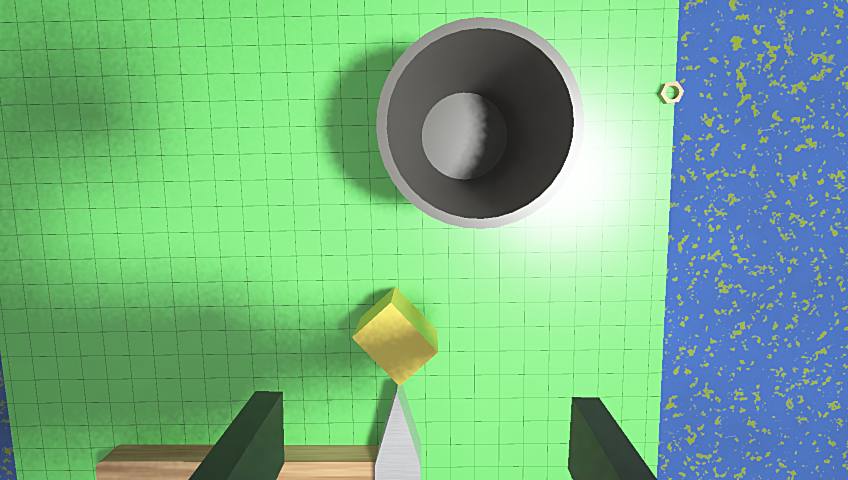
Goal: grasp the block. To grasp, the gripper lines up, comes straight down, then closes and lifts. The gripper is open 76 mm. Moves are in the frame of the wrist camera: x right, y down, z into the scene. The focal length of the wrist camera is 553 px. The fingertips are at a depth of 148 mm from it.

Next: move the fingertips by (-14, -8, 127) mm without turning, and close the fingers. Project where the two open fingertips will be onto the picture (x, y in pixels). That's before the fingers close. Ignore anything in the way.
(321, 324) and (473, 326)

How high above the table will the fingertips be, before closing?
15 mm

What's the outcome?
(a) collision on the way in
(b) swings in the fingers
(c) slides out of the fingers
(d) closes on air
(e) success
e

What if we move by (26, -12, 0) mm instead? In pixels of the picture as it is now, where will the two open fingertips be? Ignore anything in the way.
(381, 379) and (664, 385)

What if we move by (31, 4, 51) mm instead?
(405, 387) and (616, 391)

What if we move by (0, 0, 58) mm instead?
(324, 372) and (527, 376)

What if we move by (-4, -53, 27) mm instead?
(293, 228) and (532, 232)

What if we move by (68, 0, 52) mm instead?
(506, 376) and (716, 380)

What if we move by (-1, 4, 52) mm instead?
(318, 386) and (528, 390)

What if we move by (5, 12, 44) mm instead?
(330, 418) and (549, 423)
